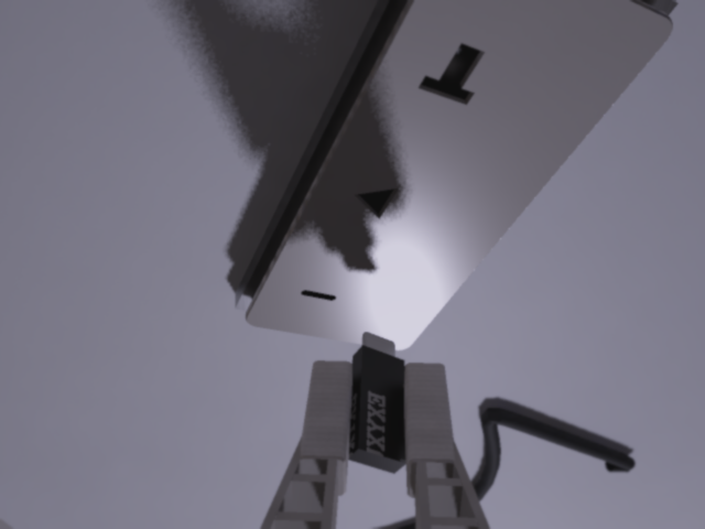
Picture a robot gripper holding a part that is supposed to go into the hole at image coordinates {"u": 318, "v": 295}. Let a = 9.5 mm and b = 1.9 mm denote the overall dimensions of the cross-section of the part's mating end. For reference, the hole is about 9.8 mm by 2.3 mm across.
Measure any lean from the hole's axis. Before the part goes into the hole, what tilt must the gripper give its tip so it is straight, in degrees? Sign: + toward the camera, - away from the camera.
+4.6°
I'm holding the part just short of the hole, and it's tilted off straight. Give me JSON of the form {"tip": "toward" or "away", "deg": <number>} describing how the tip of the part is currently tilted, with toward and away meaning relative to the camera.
{"tip": "away", "deg": 4.6}
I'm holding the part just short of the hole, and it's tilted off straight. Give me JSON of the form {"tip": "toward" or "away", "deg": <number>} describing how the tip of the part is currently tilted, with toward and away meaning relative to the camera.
{"tip": "away", "deg": 4.6}
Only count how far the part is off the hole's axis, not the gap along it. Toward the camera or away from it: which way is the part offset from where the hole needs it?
Away
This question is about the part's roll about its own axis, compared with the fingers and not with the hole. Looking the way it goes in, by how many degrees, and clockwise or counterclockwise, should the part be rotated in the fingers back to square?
It should be rotated 28.9° counterclockwise back to square.
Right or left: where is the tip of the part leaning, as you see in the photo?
right
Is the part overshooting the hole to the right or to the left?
right
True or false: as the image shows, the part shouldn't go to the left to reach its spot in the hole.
False
